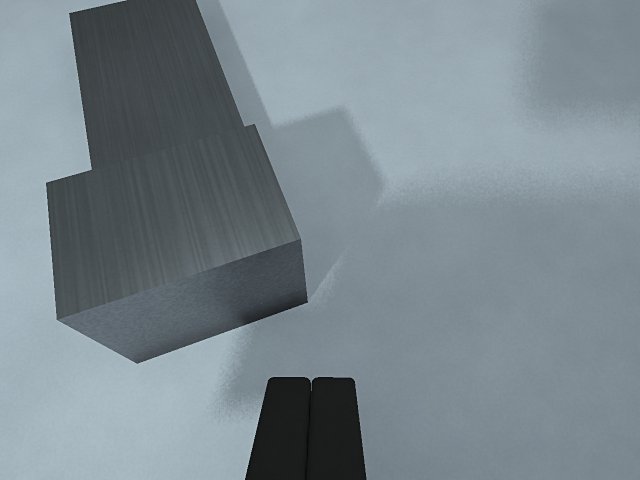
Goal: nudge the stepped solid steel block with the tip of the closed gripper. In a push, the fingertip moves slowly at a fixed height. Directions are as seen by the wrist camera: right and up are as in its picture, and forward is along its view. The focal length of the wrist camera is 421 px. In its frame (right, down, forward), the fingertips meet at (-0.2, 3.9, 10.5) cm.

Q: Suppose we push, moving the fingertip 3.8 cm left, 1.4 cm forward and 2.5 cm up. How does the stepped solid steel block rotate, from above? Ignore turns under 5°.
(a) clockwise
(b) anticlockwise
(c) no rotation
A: a
